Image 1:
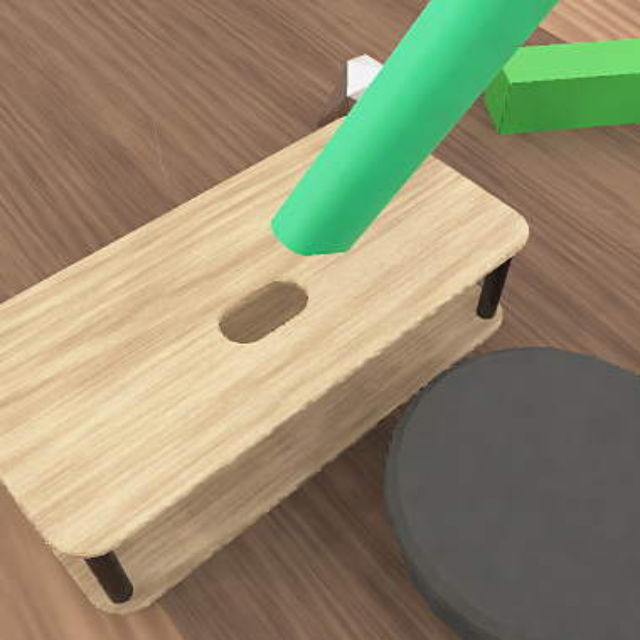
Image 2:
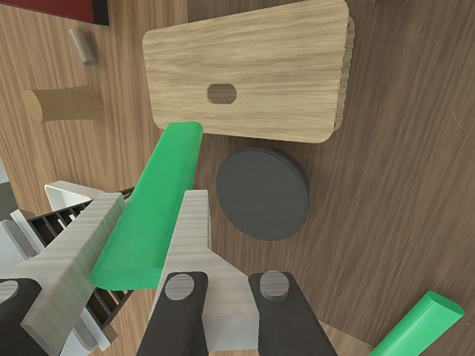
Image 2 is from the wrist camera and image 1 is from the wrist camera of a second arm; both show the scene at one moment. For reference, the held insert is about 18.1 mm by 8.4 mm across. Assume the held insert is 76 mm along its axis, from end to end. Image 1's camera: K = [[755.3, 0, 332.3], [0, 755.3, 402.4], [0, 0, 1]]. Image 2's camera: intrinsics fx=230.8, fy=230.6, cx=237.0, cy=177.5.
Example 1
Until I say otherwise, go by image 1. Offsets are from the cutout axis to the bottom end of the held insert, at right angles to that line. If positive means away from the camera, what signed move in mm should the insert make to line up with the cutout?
+12.5 mm
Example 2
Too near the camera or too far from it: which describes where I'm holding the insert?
Too near the camera.
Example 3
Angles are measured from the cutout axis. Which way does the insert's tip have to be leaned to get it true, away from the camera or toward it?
Away
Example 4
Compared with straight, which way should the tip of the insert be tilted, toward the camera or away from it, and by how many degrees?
Away from the camera, 7°
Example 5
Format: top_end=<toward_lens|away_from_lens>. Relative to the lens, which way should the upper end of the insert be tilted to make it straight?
top_end=toward_lens
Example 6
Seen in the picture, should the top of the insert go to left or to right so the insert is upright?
left
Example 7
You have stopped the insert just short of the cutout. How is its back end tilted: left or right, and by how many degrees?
Right, 34°
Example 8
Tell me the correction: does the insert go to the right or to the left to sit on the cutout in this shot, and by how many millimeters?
To the left, 9.3 millimeters
